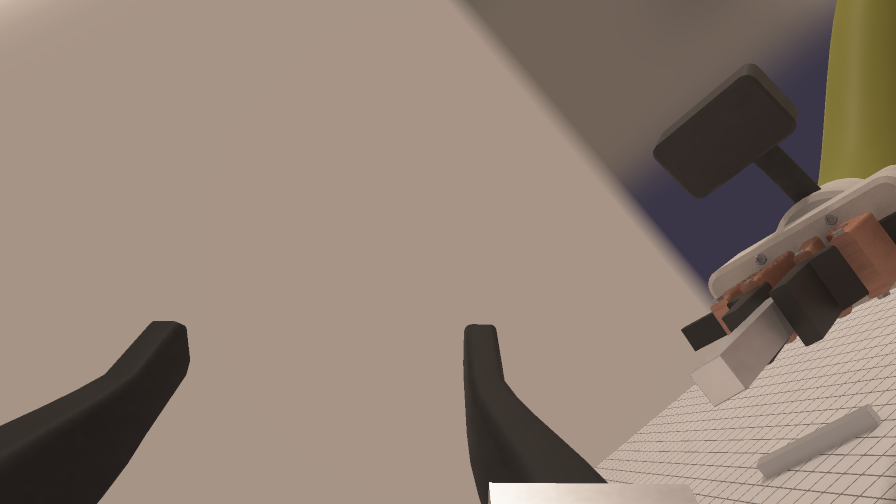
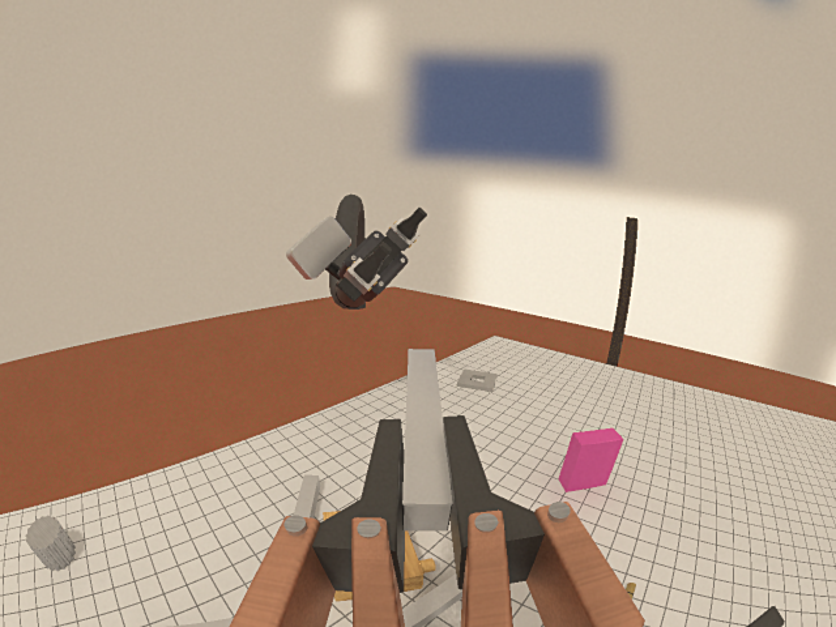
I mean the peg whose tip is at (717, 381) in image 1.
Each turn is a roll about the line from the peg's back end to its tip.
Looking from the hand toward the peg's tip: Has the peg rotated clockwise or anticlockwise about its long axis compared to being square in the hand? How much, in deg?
clockwise, 5°
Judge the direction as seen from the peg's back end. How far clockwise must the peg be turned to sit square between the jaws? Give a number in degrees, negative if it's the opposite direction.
-5
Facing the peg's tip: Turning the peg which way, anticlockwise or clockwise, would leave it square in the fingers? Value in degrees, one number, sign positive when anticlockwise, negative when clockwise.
-5
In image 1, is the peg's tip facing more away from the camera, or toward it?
toward
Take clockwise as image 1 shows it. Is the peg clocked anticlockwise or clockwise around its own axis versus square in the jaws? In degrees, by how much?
anticlockwise, 5°
